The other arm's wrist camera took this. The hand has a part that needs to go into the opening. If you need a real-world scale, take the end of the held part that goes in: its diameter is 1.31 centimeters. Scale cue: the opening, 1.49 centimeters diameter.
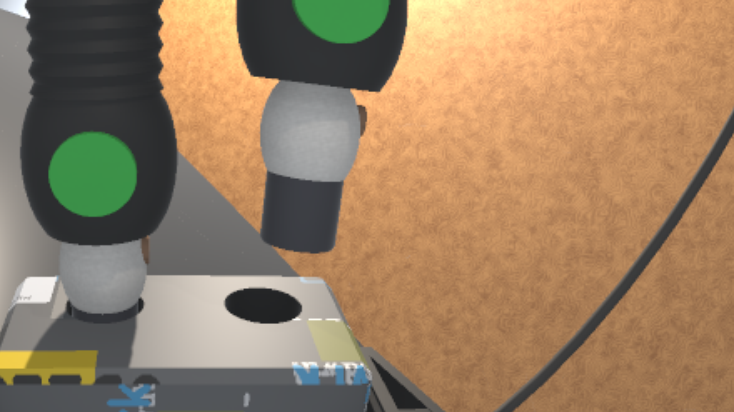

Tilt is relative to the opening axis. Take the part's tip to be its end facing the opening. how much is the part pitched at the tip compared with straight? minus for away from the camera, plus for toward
+7°
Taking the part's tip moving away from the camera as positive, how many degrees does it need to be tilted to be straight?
7°
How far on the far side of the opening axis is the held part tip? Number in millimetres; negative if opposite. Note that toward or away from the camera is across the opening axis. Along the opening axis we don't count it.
-9.7
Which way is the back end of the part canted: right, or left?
It's canted right.
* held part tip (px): (297, 242)
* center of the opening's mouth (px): (263, 304)
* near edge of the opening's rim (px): (260, 322)
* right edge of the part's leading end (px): (332, 247)
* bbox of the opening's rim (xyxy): [225, 288, 300, 323]
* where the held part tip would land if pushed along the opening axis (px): (288, 331)
